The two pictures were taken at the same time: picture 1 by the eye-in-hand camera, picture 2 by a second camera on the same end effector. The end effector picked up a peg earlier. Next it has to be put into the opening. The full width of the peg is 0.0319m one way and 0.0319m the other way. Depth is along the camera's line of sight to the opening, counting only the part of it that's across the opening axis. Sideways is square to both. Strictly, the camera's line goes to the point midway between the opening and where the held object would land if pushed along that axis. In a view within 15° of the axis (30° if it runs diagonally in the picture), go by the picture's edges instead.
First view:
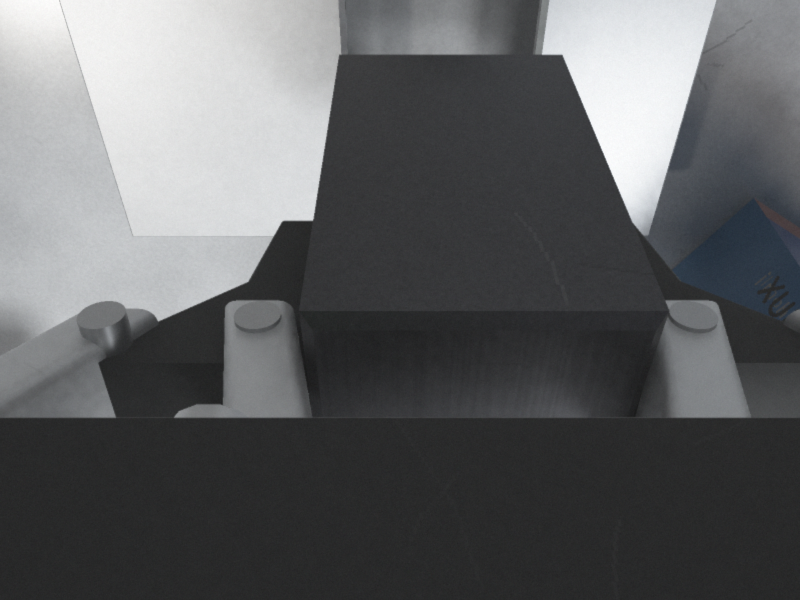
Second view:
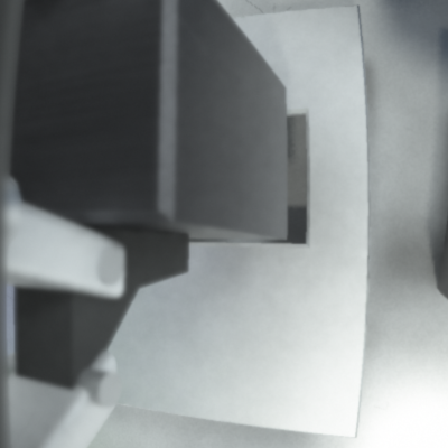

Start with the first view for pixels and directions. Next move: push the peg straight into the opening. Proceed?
Yes. It's lined up and straight, so slide it straight in.

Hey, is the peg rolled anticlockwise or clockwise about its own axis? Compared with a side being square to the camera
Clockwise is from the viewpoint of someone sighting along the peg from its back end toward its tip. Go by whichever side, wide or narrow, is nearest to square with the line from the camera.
Clockwise
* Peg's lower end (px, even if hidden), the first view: [445, 149]
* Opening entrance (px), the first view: [440, 94]
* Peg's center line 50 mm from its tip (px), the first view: [468, 387]
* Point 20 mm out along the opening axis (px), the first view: [445, 151]
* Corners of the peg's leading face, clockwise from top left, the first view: [348, 59], [551, 59], [527, 225], [356, 225]
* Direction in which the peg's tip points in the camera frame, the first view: [0.00, -0.67, 0.75]
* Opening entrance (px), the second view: [242, 178]
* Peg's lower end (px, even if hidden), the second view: [216, 165]
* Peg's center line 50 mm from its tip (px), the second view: [82, 105]
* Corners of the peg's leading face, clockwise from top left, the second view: [157, 107], [281, 95], [282, 233], [154, 232]
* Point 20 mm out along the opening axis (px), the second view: [214, 164]
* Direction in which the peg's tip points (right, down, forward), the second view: [0.45, -0.02, 0.89]
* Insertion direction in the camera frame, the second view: [0.45, -0.01, 0.89]
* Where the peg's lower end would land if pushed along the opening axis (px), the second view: [243, 178]
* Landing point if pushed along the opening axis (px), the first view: [440, 95]
